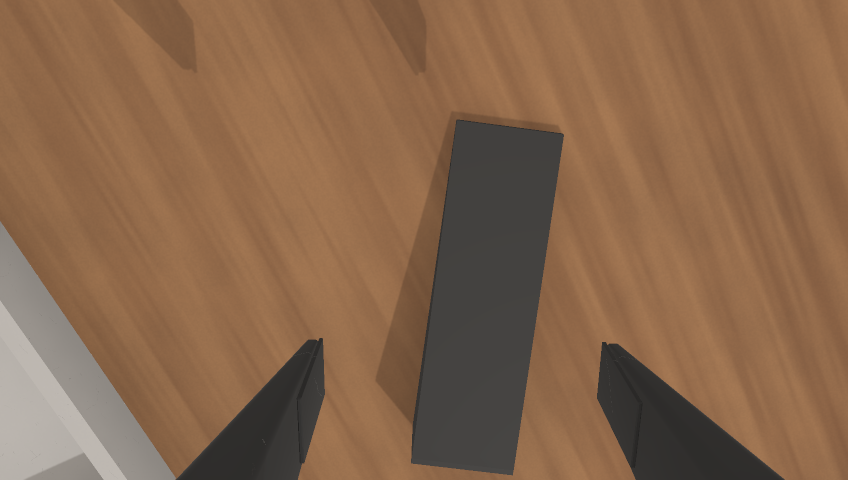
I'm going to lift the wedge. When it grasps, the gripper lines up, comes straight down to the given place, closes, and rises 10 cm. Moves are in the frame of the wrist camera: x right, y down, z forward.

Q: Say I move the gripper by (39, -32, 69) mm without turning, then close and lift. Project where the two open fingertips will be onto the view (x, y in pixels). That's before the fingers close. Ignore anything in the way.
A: (470, 232) and (660, 234)

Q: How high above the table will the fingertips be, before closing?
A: 3 mm

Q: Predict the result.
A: A finger hits the wedge on the way in.

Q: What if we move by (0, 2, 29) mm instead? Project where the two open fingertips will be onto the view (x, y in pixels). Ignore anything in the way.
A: (339, 354) and (571, 357)

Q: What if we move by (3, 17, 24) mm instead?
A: (347, 413) and (585, 416)

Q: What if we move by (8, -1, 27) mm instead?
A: (368, 343) and (602, 346)

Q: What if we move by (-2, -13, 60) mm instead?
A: (347, 290) and (544, 292)
